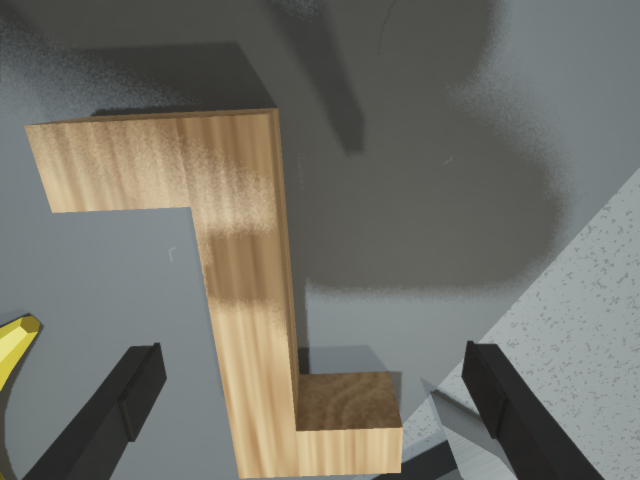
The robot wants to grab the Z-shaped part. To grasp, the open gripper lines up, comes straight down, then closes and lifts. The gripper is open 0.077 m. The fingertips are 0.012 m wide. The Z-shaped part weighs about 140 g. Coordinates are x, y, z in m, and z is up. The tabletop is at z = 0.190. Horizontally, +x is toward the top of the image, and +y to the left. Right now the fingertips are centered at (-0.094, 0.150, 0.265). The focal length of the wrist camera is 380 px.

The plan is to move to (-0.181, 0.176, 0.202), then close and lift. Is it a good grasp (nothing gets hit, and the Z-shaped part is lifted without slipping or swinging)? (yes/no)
no
